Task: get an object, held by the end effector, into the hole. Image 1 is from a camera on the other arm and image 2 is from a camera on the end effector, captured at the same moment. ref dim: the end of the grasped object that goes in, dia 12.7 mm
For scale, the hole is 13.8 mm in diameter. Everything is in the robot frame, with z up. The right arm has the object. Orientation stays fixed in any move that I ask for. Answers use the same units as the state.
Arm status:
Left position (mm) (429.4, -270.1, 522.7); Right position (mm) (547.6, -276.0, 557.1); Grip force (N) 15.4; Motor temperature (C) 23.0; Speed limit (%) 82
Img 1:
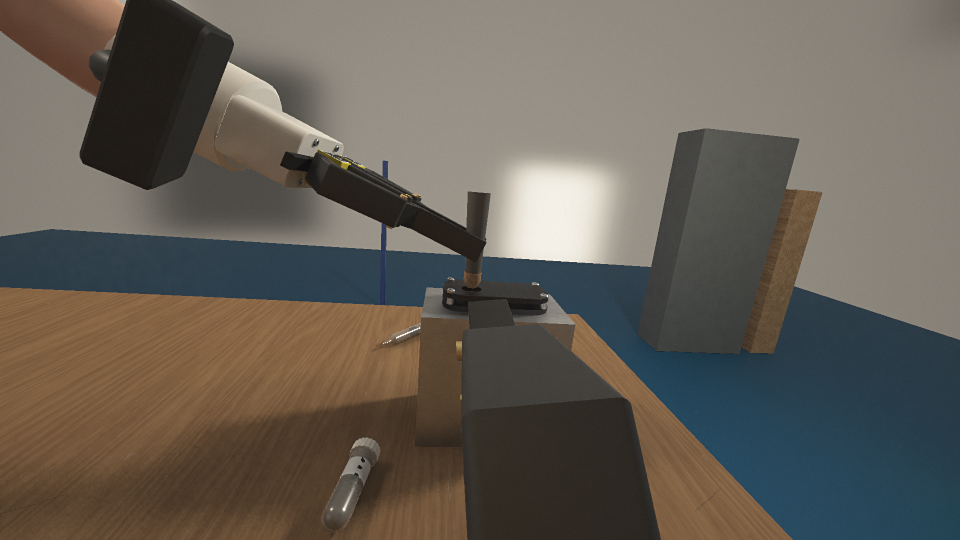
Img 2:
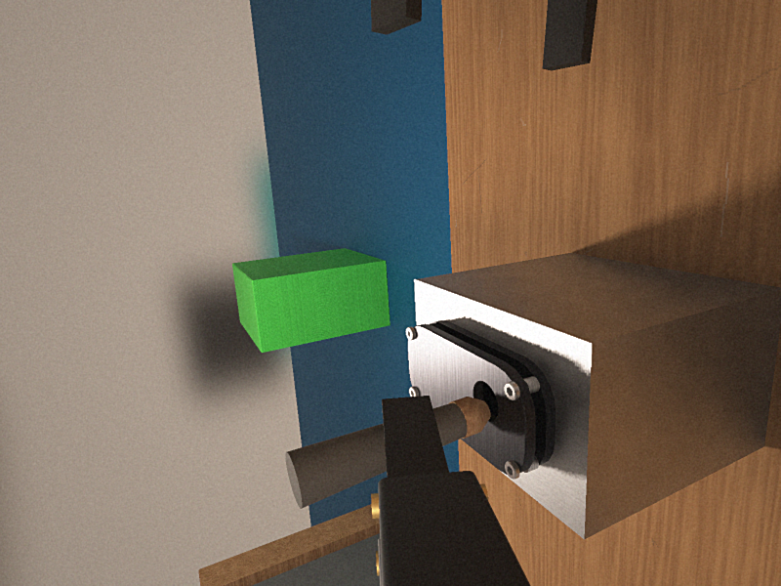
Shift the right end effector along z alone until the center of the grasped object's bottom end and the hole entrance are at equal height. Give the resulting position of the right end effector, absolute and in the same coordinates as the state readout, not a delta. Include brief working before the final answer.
Now at (547.6, -276.0, 557.1)
Move by (0.0, 0.0, -0.3)
x: 547.6 + 0.0 = 547.6
y: -276.0 + 0.0 = -276.0
z: 557.1 - 0.3 = 556.8
Answer: (547.6, -276.0, 556.8)
